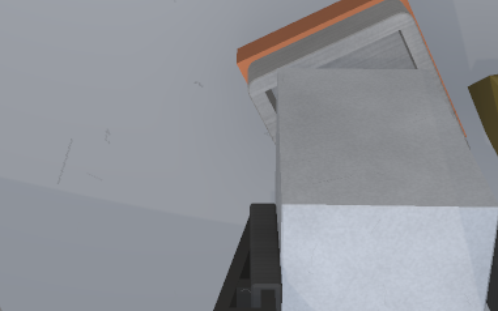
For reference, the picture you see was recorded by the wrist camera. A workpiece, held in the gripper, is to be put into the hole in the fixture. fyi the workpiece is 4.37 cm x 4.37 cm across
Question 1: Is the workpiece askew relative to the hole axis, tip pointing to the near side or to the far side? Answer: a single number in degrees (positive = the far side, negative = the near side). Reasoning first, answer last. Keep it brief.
If it were straight, the workpiece would be seen about 26° from end-on
It's seen about 28° from end-on
Its back end leans 28 - 26 = 2° to the far side, so its tip points to the near side
So: -2

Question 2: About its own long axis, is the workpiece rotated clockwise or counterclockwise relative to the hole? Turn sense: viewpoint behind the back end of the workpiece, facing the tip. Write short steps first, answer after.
Across its tip, its midline runs from (277, 134) to (419, 136)
Matched to the hole, that would run from (284, 161) to (414, 107)
So it's rolled about 26° clockwise
So: clockwise

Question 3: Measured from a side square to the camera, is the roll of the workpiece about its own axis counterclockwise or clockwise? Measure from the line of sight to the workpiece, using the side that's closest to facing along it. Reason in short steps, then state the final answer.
Across its tip, its midline runs from (277, 134) to (419, 136)
Square to the camera, that would run from (279, 149) to (418, 120)
So it's rolled about 14° clockwise
So: clockwise
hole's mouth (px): (360, 121)
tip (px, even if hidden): (348, 135)
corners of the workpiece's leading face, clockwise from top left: (278, 68), (425, 70), (413, 197), (276, 195)
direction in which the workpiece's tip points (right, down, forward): [0.03, -0.38, 0.93]
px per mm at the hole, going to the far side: 2.9
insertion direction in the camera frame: [0.00, -0.35, 0.94]
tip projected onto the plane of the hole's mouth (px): (345, 124)
